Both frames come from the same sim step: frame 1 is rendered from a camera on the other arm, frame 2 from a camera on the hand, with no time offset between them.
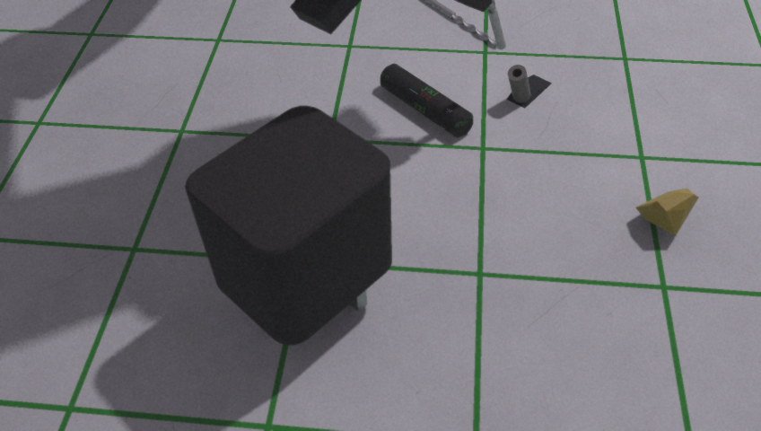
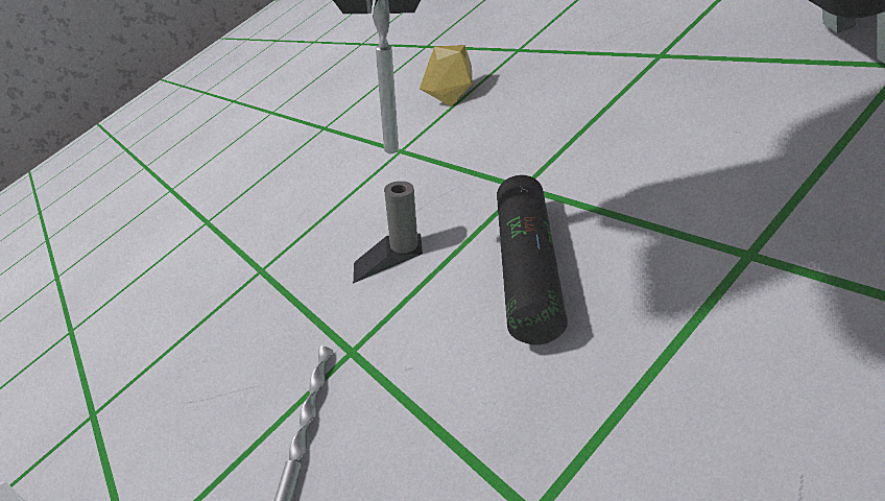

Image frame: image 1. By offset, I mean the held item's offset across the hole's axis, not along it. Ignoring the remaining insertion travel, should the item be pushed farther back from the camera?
No.
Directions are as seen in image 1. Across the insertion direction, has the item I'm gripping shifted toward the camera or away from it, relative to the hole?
It has shifted away from the camera.
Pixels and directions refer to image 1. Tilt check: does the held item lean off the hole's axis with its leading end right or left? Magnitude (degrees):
Right, 0.8°
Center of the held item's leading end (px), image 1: (501, 46)
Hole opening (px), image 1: (516, 72)
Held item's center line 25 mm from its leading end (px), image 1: (490, 5)
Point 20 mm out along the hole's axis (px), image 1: (510, 42)
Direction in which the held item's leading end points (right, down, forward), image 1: [0.29, 0.35, 0.89]
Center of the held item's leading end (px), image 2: (391, 151)
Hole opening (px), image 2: (399, 188)
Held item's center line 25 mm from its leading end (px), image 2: (382, 33)
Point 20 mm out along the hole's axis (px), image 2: (391, 109)
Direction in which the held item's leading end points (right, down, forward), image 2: [0.02, 0.79, 0.61]
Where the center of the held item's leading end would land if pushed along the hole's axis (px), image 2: (396, 201)
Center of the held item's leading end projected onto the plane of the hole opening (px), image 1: (506, 65)
